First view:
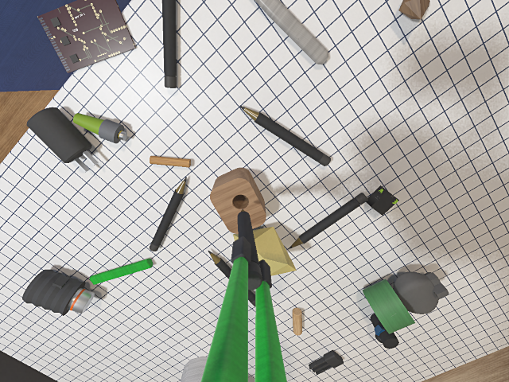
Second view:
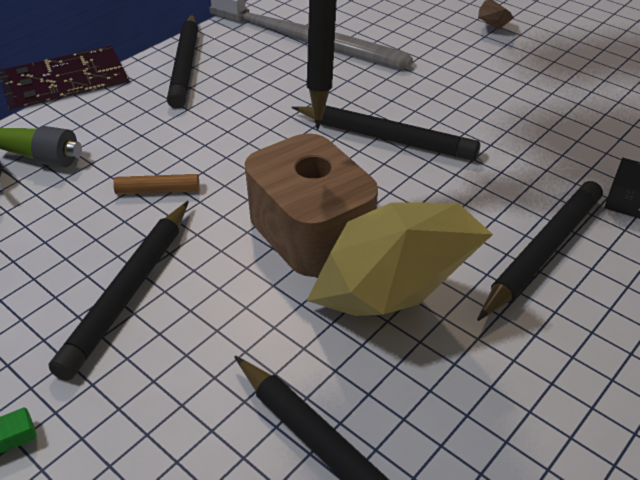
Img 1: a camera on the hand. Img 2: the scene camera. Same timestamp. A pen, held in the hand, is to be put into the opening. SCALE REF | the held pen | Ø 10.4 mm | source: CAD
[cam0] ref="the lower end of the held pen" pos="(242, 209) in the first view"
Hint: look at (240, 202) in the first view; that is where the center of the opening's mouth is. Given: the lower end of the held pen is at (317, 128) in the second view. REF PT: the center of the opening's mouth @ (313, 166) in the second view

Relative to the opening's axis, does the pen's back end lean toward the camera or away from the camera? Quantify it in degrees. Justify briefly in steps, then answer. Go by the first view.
If it were straight, the pen would be seen about 29° from end-on
It's seen about 19° from end-on
Its back end leans 29 - 19 = 10° toward the camera, so its leading end points away from the camera
Answer: Toward, 10 degrees
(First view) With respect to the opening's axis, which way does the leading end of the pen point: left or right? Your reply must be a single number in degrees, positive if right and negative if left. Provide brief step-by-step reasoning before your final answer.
Leading end at (242, 209)
50 mm back along its center line: (245, 233)
If it were straight, that would be at (240, 244)
The difference has a component of 4.5 px right
At about 1.45 px/mm, that's 4.5 / 1.45 = 3.1 mm
Its back end leans asin(3.1 / 50) = 4° that way, so its leading end points left
Answer: -4
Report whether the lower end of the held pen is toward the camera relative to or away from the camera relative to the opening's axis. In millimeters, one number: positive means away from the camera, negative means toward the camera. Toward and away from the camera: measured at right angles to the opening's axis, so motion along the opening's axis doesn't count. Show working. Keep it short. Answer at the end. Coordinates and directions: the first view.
The first view: leading end at (242, 209), opening at (240, 202)
The second view: leading end at (317, 128), opening at (313, 166)
Let g be the gap along the axis, d the offset away from the first view's camera, and s the offset to the right in the first view
s ≈ 2.3 mm
In the first view it looks 6.3 mm out along the axis: 0.46 g + 0.89 d - 0.01 s = 6.3
In the second view it looks 15.5 mm out along the axis: 0.79 g - 0.61 d + 0.03 s = 15.5
Solving: g = 17.9 mm, d = -2.1 mm
Answer: -2.1
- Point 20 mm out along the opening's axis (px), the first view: (239, 212)
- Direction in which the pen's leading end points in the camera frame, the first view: [-0.06, -0.23, 0.97]
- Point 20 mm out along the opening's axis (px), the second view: (312, 128)
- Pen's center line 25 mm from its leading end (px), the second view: (320, 71)
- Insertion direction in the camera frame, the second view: [0.01, 0.72, 0.69]
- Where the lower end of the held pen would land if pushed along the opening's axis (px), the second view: (318, 163)
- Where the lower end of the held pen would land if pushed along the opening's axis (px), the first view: (243, 200)
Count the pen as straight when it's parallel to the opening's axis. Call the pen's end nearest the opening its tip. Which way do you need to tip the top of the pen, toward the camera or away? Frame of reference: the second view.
toward
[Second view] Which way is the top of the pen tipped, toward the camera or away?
away
